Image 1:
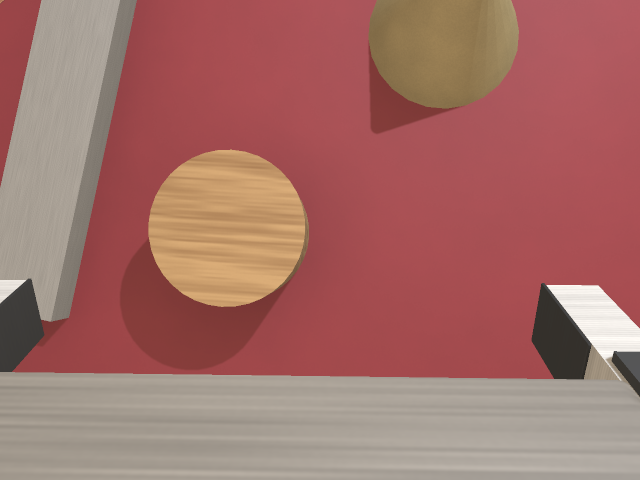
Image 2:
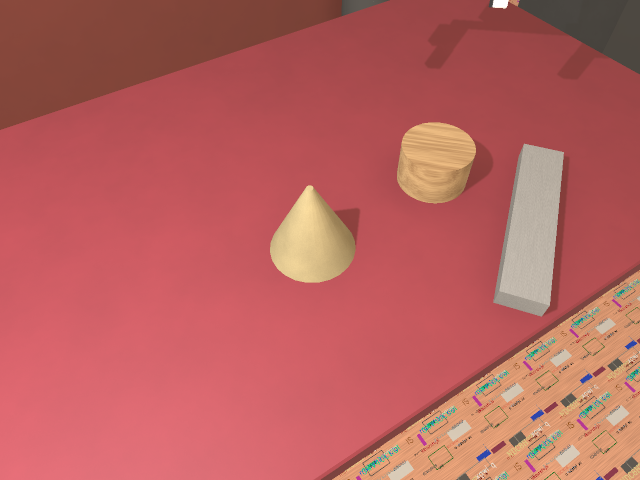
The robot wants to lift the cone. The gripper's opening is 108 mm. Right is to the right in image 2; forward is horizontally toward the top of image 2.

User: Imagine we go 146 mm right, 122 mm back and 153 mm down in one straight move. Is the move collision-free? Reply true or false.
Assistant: false
